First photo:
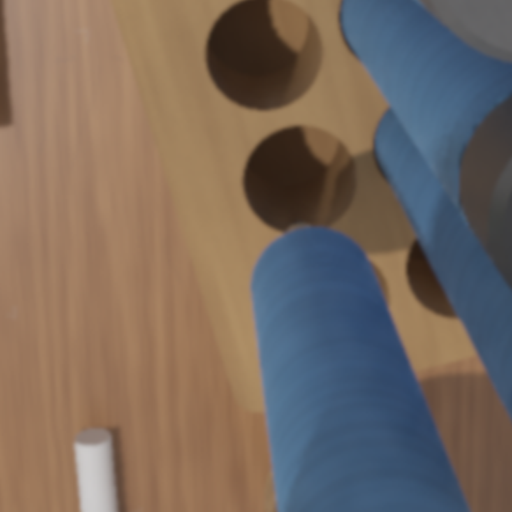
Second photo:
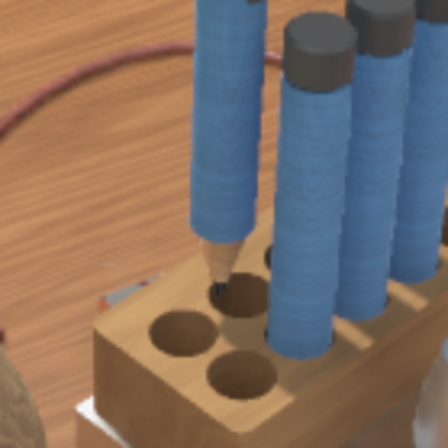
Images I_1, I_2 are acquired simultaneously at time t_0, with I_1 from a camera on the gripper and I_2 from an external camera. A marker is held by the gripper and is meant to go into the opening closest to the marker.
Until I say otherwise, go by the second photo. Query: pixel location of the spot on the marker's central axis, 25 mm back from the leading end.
[222, 227]

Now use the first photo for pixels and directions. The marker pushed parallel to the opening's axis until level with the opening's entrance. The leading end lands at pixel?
[295, 220]

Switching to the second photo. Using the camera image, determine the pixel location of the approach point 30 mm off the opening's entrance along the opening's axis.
[245, 215]

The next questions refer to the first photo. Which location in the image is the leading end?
[297, 226]

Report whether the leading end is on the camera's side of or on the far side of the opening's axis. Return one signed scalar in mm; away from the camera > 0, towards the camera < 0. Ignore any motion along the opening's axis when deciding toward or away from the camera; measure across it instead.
7

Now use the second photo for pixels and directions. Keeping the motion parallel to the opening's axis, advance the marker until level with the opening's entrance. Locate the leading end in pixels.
[219, 301]

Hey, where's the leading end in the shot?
[219, 293]

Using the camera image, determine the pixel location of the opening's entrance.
[241, 295]

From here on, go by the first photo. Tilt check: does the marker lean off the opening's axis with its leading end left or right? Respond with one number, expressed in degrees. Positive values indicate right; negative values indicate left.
0

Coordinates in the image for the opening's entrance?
[299, 180]

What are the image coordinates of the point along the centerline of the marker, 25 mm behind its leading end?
[311, 280]

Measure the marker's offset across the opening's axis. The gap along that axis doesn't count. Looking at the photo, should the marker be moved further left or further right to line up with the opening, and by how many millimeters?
Further right, 2 mm

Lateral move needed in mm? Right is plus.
2 mm

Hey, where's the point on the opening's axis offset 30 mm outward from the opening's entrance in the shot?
[316, 240]

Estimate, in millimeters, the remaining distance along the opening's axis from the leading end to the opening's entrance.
3 mm

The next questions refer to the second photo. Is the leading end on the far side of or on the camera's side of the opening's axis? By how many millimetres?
3 mm to the camera's side

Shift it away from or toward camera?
Away
